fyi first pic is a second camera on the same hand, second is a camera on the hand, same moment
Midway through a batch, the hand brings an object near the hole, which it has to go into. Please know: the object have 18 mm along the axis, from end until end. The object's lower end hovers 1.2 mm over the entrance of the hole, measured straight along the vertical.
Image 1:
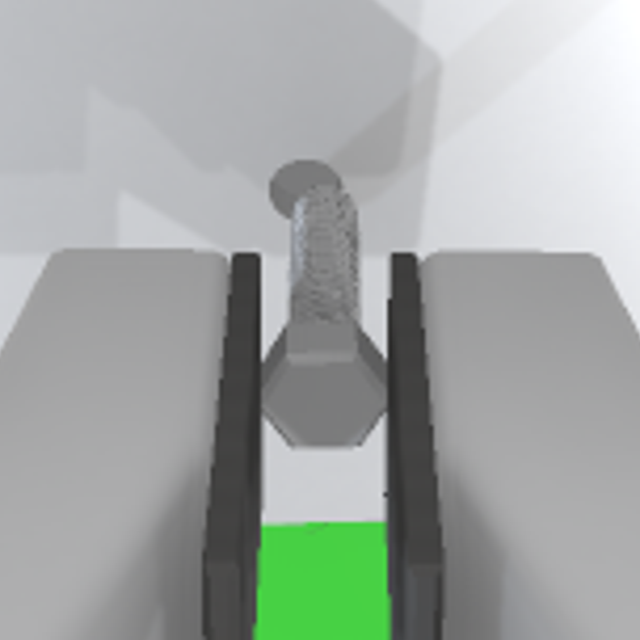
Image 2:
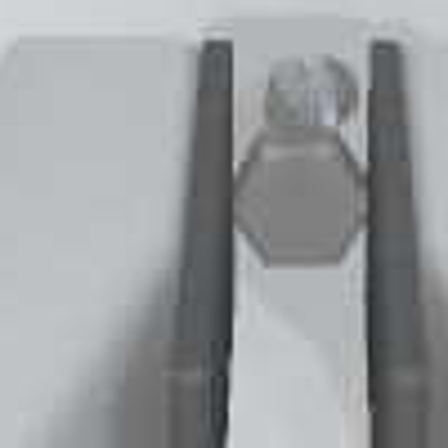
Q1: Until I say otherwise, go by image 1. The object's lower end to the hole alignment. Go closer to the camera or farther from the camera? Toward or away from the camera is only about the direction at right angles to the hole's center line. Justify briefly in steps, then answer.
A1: Image 1: tip at [325, 213], hole at [306, 191]
Image 2: tip at [301, 88], hole at [320, 92]
Let g be the gap along the axis, d the offset away from image 1's camera, and s the offset to the right in image 1
s ≈ 1.1 mm
In image 1 it looks 1.2 mm out along the axis: 0.53 g + 0.85 d - 0.01 s = 1.2
In image 2 it looks -0.3 mm out along the axis: 0.33 g - 0.94 d - 0.03 s = -0.3
Solving: g = 1.2 mm, d = 0.7 mm
=> Closer
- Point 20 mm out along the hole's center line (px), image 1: [301, 401]
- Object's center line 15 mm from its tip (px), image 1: [323, 368]
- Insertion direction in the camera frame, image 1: [0.02, -0.57, 0.82]
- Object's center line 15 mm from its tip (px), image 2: [300, 186]
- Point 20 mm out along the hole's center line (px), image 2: [323, 228]
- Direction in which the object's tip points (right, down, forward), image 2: [0.02, -0.32, 0.95]
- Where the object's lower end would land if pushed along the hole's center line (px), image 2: [301, 80]
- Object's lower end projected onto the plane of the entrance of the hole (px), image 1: [325, 201]
